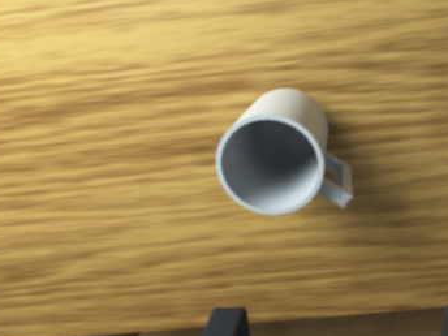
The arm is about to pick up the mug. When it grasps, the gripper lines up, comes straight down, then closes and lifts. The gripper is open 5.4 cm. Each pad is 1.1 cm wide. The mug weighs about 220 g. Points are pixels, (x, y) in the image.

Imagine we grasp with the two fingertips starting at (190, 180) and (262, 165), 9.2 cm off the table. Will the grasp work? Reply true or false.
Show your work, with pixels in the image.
Way in: clear.
The fingers overlap it by 0.6 cm from their tips.
Width at the pads: 0.4 cm
Once gripped, the pads press on it head-on.
Weight: about 220 g
Center of mass: (288, 146), 4.0 cm horizontally from the middle of where it's gripped
The pads can hold that.
Answer: true
